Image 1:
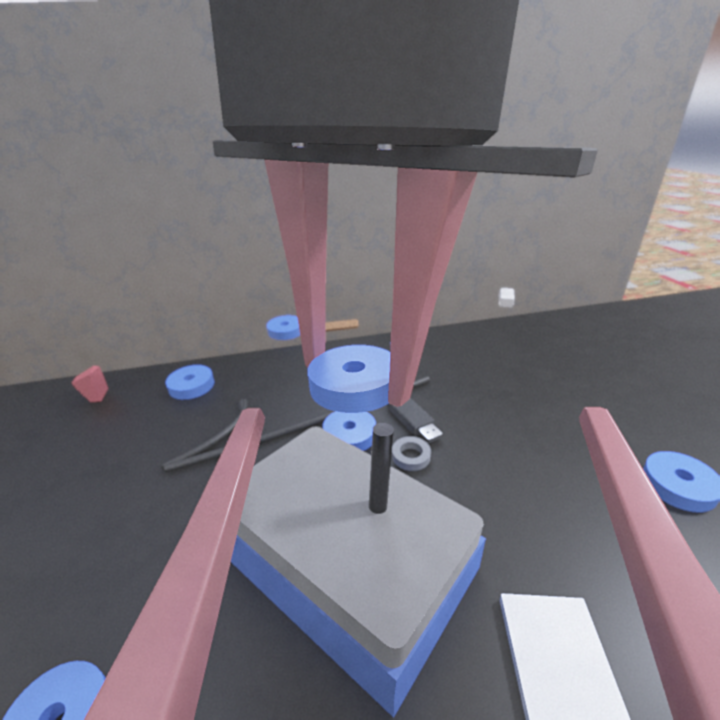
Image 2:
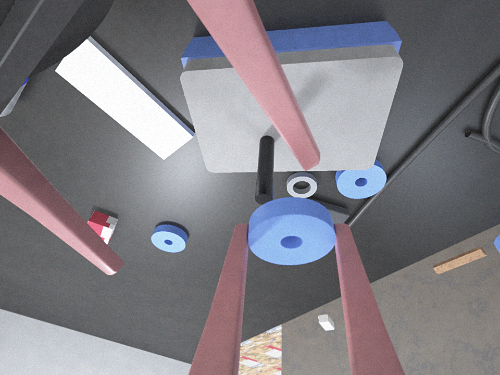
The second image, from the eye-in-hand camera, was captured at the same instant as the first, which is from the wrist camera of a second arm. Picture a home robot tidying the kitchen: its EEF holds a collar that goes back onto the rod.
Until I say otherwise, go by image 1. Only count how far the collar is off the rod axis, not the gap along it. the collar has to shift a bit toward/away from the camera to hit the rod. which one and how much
toward, 5 mm
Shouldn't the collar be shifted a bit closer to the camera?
Yes
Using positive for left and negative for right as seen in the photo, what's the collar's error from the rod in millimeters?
+13 mm
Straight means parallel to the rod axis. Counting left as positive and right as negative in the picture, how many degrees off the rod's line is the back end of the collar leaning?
5°
